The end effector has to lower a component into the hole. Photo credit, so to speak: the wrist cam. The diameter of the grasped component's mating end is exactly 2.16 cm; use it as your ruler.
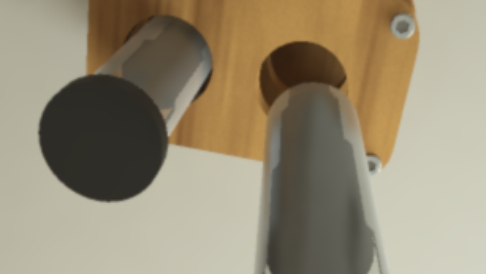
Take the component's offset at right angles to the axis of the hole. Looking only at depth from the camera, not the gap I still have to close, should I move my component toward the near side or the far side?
Toward the far side.

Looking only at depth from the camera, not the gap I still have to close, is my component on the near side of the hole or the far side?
It's on the near side.

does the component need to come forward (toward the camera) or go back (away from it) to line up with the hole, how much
back, 2 mm

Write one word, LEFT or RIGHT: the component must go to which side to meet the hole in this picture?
LEFT

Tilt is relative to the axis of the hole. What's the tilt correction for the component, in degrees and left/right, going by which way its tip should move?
5° right
